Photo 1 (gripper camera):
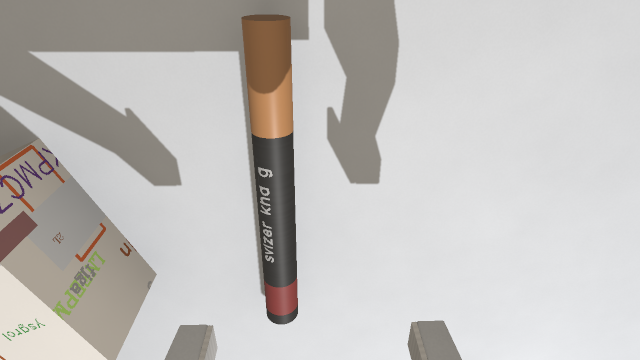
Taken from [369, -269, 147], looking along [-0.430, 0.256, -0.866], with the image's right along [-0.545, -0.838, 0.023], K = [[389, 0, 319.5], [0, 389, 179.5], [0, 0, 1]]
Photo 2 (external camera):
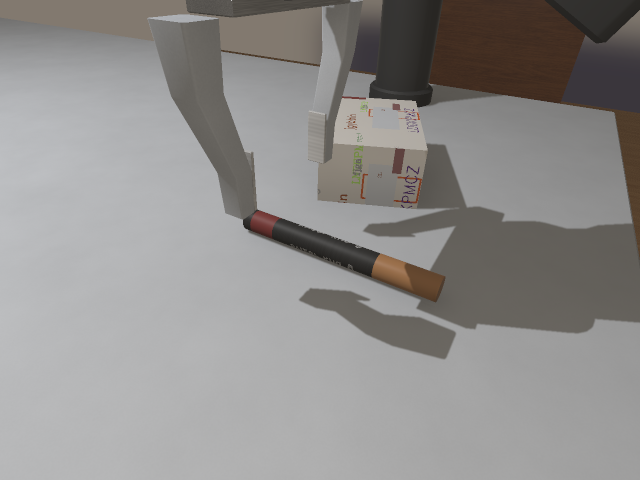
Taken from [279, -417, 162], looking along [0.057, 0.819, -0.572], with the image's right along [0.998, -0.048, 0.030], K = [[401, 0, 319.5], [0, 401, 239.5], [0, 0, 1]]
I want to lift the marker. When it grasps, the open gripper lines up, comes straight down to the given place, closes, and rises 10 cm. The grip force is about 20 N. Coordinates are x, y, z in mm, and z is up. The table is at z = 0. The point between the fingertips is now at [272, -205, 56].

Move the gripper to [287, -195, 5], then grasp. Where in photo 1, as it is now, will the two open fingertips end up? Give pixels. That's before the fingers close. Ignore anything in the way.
[201, 233] and [350, 231]

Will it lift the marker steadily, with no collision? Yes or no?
Yes
